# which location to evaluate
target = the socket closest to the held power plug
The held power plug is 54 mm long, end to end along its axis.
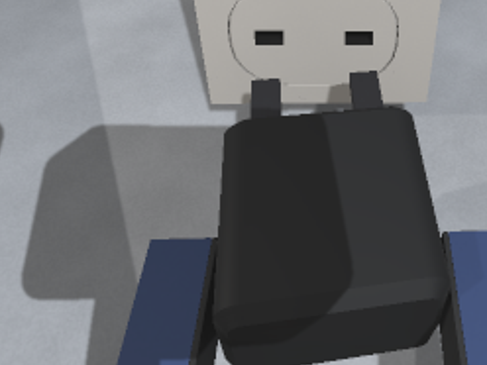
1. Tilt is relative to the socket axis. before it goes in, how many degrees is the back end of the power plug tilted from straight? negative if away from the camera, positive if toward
-4.9°

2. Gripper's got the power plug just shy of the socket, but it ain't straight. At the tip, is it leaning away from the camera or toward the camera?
Toward

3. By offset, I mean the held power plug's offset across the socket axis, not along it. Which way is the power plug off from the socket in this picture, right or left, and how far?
Right, 0.8 mm

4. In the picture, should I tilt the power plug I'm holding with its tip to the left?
No
